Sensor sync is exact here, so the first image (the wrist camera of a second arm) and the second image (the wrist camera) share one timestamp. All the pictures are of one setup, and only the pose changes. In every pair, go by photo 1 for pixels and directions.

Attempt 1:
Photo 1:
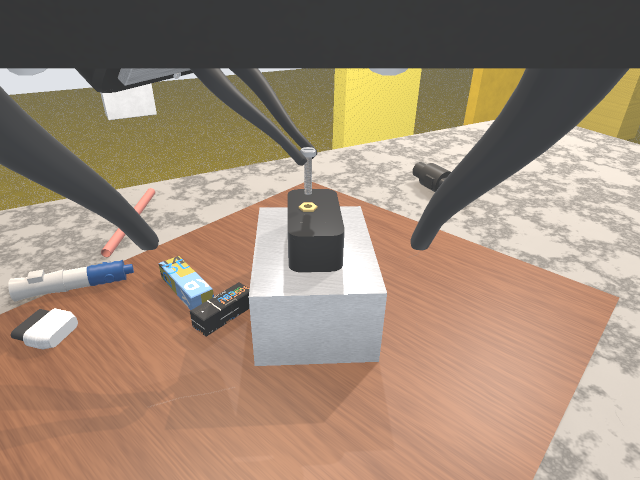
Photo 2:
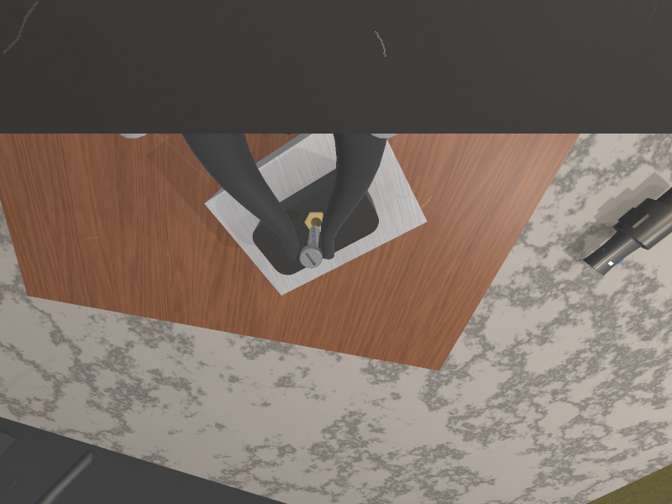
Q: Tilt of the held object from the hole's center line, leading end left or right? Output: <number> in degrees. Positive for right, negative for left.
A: 0
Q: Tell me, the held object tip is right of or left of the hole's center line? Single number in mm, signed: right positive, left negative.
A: 0.0
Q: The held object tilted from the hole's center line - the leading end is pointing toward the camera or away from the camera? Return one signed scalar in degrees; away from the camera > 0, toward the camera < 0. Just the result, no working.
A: 0
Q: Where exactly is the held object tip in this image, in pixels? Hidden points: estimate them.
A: [308, 193]
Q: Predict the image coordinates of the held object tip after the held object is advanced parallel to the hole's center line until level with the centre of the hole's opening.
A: [308, 206]

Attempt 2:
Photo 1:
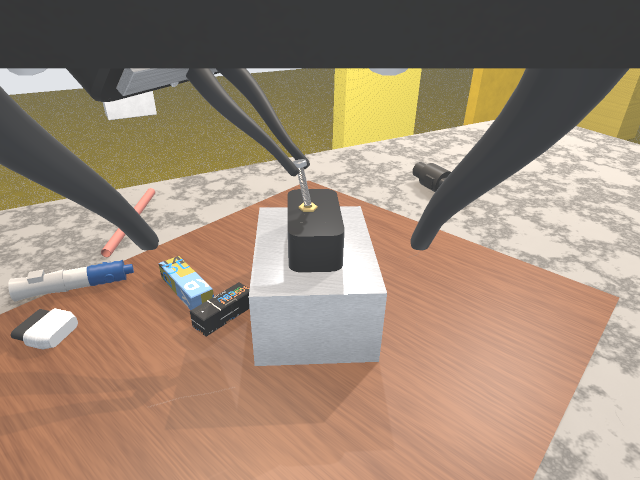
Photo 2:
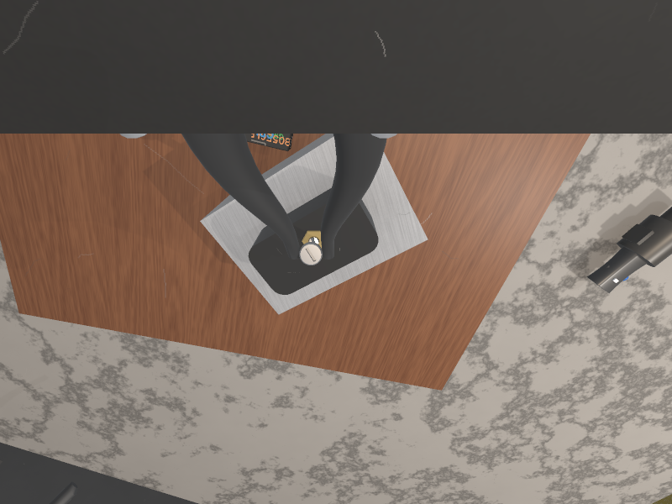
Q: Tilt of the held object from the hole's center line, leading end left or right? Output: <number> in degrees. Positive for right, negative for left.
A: +12
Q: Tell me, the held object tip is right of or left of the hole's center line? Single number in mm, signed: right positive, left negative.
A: -0.1
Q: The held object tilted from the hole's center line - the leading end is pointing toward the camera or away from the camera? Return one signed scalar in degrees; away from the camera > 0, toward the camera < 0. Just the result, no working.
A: -8
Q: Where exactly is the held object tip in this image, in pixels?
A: [307, 204]
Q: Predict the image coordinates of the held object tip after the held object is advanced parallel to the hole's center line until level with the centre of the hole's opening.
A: [307, 206]

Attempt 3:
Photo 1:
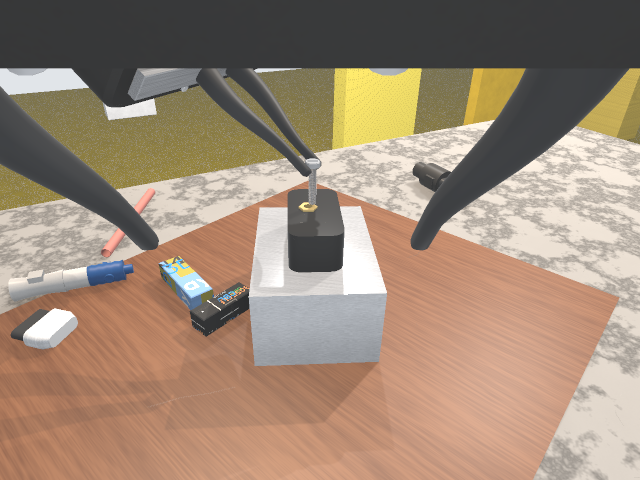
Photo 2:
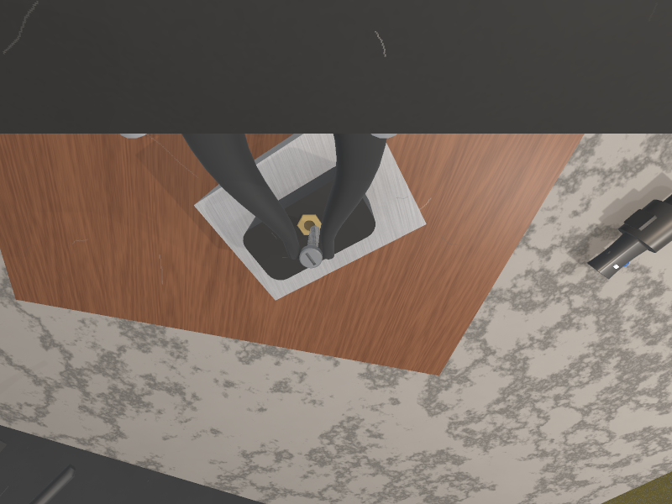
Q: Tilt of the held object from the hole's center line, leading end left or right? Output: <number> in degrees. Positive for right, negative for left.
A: 0
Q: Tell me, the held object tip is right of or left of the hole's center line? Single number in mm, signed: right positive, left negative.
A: +2.8
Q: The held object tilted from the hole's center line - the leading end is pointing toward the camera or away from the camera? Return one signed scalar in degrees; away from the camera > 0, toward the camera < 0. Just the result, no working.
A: 0
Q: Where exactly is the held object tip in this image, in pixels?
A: [312, 203]
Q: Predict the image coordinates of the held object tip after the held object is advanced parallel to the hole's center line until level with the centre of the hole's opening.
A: [312, 205]

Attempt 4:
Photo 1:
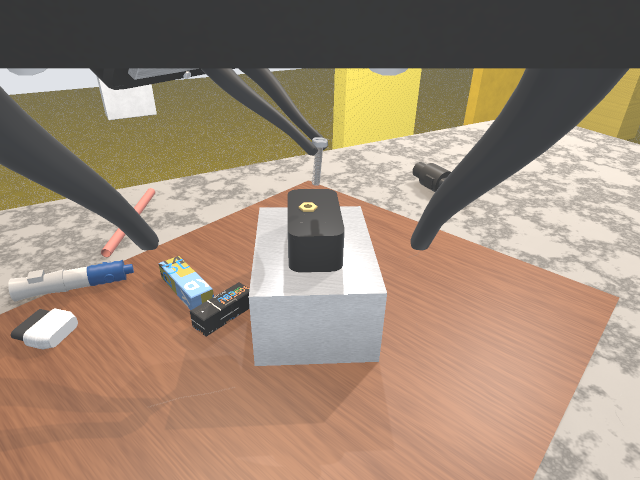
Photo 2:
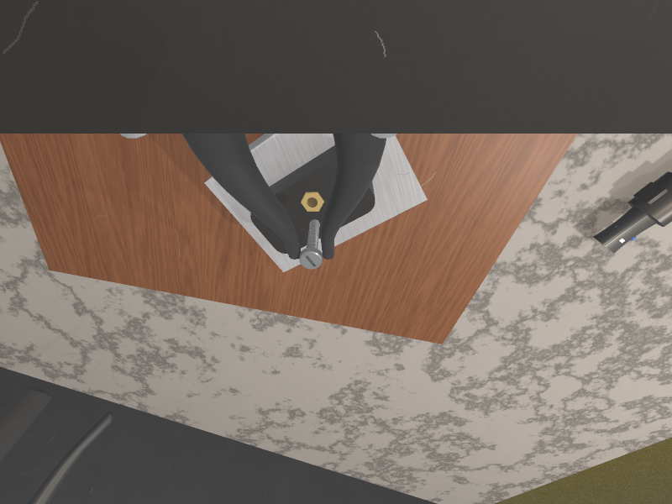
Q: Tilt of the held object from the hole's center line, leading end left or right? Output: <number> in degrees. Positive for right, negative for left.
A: -4
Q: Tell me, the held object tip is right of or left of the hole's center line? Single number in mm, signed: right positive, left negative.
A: +4.9
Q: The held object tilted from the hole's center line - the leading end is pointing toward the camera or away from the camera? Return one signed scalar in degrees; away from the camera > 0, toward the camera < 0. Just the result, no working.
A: 0
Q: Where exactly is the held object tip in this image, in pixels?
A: [315, 184]
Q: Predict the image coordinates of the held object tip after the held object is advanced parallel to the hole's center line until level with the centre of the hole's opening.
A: [315, 205]

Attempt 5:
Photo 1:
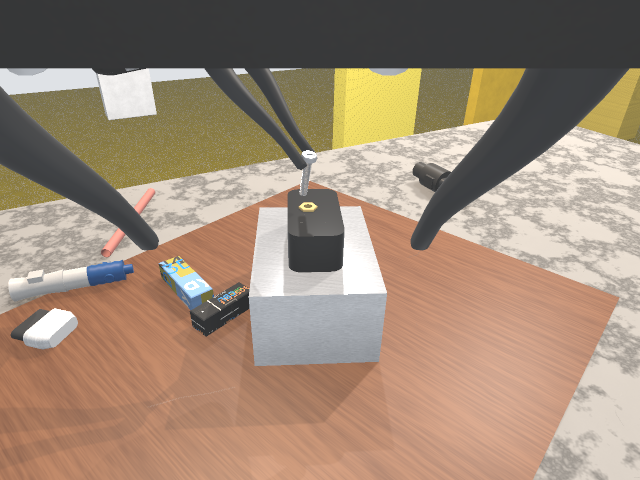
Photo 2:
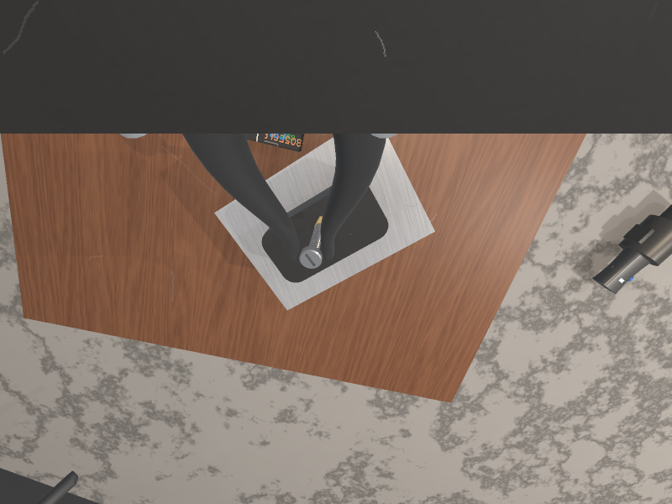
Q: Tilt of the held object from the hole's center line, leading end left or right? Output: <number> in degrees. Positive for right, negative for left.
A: -8
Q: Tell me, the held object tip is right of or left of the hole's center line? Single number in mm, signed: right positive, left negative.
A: -3.2
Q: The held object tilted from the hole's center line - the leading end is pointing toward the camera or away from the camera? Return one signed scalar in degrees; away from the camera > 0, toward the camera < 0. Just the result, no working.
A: +11
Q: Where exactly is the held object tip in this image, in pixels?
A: [303, 193]
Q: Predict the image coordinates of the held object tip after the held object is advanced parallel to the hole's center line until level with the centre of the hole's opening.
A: [303, 206]
